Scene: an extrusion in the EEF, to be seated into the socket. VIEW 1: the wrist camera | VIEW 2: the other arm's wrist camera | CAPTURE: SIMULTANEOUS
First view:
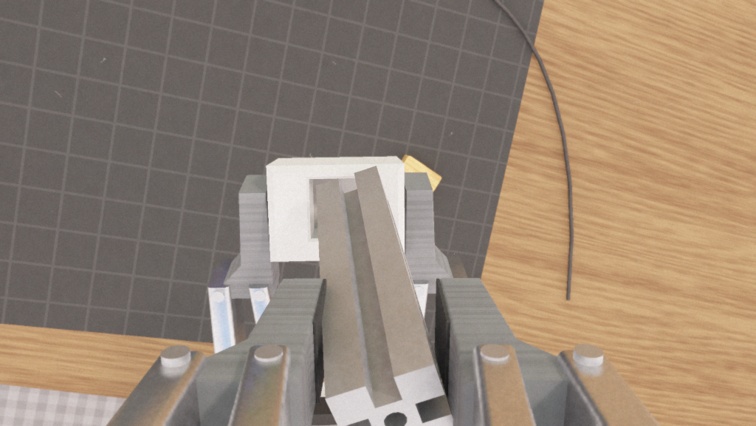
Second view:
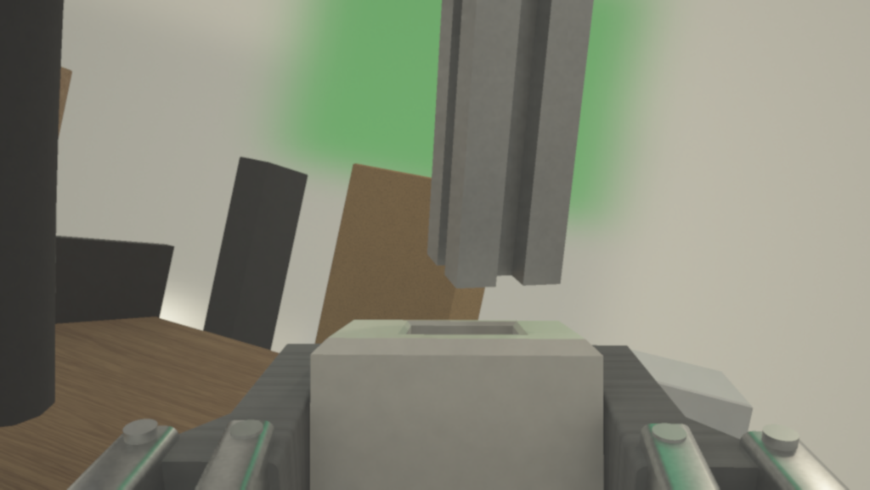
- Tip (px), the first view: (356, 202)
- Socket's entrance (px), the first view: (339, 208)
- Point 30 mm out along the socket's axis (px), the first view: (337, 225)
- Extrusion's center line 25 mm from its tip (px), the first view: (362, 240)
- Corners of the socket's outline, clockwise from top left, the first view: (308, 179), (369, 178), (370, 237), (310, 239)
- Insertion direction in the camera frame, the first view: [-0.04, -0.17, 0.98]
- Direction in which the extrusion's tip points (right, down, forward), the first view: [-0.11, -0.44, 0.89]
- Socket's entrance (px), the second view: (462, 327)
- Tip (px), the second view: (490, 268)
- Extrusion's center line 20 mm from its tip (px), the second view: (499, 165)
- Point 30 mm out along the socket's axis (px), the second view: (462, 167)
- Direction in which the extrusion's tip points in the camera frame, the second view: [-0.06, 0.96, 0.28]
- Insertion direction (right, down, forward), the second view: [0.00, 1.00, -0.01]
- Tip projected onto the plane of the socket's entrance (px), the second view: (490, 325)
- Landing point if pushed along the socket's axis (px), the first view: (355, 197)
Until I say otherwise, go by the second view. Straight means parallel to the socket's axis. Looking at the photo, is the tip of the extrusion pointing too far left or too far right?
It's pointing too far left.
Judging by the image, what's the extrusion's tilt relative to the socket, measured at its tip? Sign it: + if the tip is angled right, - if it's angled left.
-4.3°
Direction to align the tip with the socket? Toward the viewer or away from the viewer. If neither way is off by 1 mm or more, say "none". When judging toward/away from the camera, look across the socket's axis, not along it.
Toward
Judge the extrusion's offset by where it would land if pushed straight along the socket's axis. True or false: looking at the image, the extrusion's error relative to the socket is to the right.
True
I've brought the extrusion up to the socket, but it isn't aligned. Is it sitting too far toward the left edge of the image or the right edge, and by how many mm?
The right edge, 5.3 mm
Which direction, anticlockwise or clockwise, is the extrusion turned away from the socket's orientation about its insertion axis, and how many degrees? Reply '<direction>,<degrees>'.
anticlockwise,17.7
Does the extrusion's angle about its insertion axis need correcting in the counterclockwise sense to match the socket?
No.
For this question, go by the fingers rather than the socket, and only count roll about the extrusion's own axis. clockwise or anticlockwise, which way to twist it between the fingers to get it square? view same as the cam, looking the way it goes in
clockwise
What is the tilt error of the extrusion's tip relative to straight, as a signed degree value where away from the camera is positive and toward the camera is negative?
+16.8°
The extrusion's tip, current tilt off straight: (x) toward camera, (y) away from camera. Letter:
y
